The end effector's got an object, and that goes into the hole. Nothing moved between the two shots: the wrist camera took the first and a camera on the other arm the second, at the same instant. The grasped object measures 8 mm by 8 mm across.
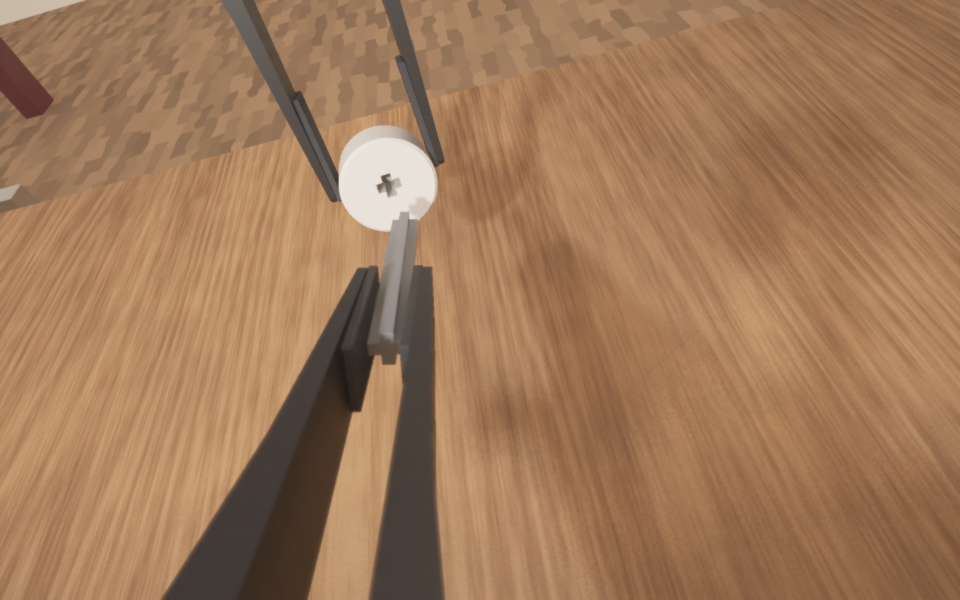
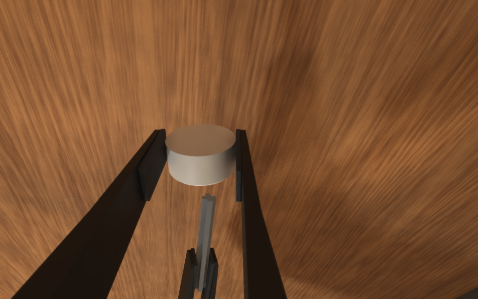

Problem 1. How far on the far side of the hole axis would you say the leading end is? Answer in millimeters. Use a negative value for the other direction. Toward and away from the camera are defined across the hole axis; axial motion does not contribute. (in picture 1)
4.4

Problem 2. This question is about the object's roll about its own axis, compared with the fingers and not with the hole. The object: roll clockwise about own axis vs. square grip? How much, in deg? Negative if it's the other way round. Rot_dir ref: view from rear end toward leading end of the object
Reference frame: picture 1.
0

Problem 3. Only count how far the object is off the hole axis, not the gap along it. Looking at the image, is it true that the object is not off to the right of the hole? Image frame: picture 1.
No

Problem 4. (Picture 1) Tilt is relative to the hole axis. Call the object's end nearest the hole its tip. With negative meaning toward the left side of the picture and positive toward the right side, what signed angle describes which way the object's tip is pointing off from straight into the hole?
+8°

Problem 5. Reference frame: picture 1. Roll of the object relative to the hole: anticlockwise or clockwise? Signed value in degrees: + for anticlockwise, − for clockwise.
-14

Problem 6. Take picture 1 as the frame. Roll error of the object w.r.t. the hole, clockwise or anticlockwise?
clockwise

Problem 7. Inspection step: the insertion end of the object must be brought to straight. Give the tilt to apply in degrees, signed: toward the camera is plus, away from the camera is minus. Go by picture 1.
5°

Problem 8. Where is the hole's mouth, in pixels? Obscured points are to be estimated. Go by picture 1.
[389, 185]

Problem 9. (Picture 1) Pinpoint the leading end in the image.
[405, 223]

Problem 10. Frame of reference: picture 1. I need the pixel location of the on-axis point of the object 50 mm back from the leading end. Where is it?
[394, 297]

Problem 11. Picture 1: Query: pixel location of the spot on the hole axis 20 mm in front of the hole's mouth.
[394, 208]

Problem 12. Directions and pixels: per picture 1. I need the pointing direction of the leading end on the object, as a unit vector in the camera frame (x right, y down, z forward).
[-0.05, -0.49, 0.87]

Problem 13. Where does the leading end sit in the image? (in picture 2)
[208, 197]

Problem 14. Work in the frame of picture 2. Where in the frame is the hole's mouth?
[202, 167]

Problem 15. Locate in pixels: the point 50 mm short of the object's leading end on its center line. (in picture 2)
[201, 262]

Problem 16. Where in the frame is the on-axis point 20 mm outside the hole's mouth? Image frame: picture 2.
[204, 197]

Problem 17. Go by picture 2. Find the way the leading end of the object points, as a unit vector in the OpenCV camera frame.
[0.13, -0.91, -0.40]

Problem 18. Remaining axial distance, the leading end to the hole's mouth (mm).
23.4 mm

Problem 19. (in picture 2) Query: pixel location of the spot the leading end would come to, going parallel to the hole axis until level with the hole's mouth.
[207, 163]

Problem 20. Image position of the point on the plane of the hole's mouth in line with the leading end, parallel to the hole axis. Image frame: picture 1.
[398, 196]
